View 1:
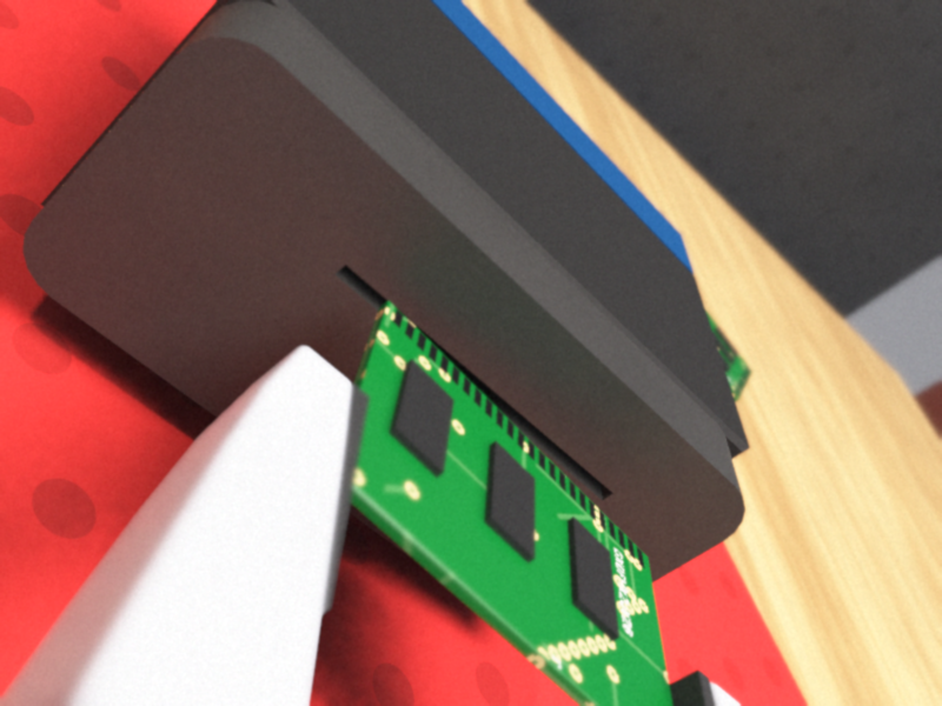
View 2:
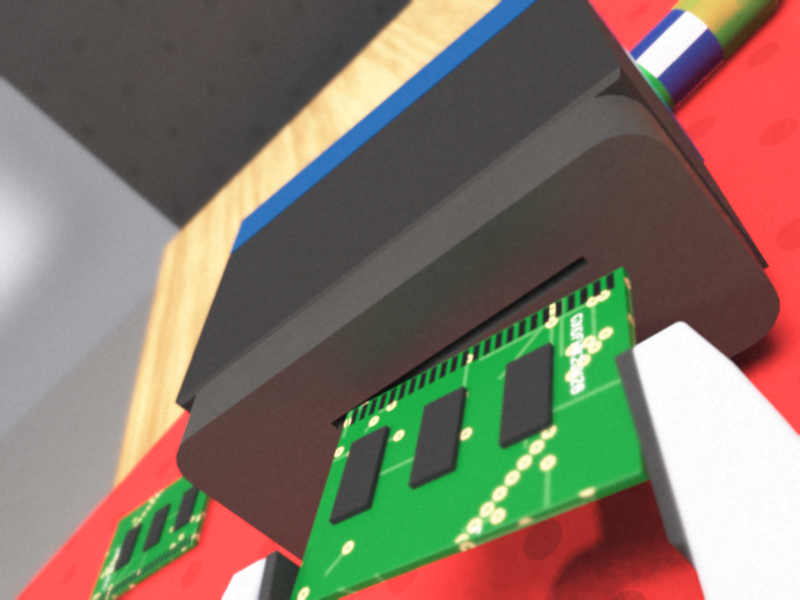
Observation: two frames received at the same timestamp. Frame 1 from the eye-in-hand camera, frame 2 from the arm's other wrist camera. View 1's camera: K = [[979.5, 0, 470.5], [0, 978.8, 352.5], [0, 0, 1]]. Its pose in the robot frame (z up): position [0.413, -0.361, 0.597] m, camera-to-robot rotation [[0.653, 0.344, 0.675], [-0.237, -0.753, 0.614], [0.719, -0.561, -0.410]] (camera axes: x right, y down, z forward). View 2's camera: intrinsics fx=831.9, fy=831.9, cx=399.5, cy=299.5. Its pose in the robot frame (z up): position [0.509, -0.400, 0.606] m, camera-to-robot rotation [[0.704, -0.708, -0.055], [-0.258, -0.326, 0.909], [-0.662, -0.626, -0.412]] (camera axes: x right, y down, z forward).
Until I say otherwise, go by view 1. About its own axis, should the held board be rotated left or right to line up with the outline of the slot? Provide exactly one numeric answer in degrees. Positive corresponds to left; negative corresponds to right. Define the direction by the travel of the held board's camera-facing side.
1
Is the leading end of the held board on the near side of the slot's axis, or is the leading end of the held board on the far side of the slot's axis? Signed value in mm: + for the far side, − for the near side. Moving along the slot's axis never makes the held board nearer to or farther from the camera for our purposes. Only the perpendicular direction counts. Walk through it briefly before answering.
View 1: leading end at (521, 439), slot at (484, 392)
View 2: leading end at (475, 349), slot at (450, 349)
Let g be the gap along the axis, d the offset away from view 1's camera, and s the offset to the right in view 1
s ≈ 4.7 mm
In view 1 it looks 5.9 mm out along the axis: 0.6 g + 0.8 d - 0.02 s = 5.9
In view 2 it looks 3.6 mm across the axis (right is positive): 1.0 d + 0.09 s = 3.6
Solving: g = 5.8 mm, d = 3.2 mm
Final answer: 3.2
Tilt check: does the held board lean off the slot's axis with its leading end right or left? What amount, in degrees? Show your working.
Leading end at (521, 439)
30 mm back along its center line: (518, 598)
If it were straight, that would be at (526, 627)
The difference has a component of 7.9 px left
At about 9.92 px/mm, that's 7.9 / 9.92 = 0.8 mm
Its back end leans asin(0.8 / 30) = 2° that way, so its leading end points right
Final answer: Right, 2 deg
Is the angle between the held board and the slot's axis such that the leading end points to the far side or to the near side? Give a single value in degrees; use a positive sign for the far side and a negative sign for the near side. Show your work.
If it were straight, the held board would be seen about 40° from end-on
It's seen about 32° from end-on
Its back end leans 40 - 32 = 8° to the near side, so its leading end points to the far side
Final answer: 8
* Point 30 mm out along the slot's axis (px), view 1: (480, 563)
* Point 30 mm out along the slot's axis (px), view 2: (456, 497)
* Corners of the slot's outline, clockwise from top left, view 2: (331, 422), (581, 256), (589, 265), (339, 429)
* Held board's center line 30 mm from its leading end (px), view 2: (452, 509)
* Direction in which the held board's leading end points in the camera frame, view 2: [0.16, -0.58, 0.80]
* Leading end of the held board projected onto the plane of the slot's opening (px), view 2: (473, 326)
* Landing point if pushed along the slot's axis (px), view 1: (520, 411)
